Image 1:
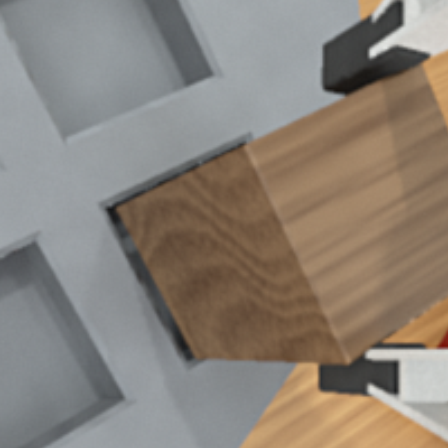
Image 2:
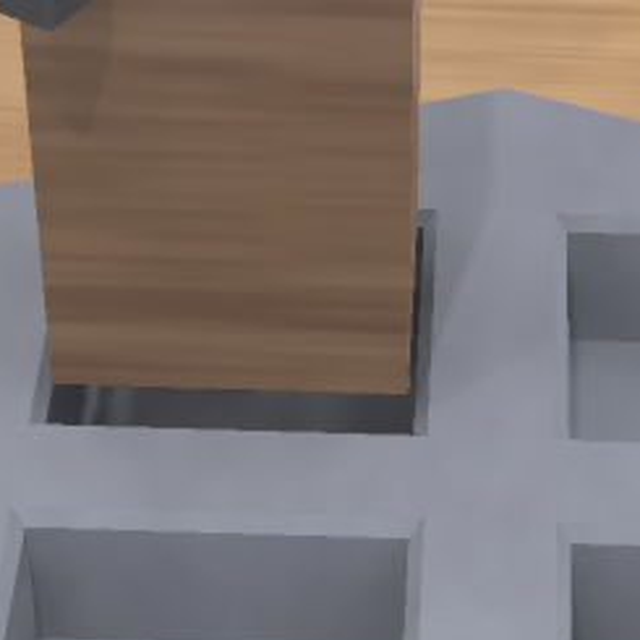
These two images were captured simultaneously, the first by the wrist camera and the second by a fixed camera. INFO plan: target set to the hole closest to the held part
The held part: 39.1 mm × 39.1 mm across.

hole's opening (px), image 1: [219, 249]
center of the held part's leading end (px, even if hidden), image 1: [224, 248]
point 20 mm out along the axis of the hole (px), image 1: [254, 239]
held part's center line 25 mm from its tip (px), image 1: [270, 237]
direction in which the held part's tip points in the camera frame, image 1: [-0.52, -0.01, 0.86]
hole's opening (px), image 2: [242, 311]
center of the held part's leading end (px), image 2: [242, 289]
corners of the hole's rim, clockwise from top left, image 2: [84, 206], [424, 216], [413, 426], [43, 415]
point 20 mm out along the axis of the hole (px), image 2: [236, 163]
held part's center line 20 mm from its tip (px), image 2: [237, 139]
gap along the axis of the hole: 2.9 mm
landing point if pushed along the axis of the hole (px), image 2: [243, 310]
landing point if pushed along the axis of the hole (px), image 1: [219, 250]

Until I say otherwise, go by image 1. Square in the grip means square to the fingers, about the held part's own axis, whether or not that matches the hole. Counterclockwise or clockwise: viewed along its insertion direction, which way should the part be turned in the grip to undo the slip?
It should be turned clockwise in the grip.

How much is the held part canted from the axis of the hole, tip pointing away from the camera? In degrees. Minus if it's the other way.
0
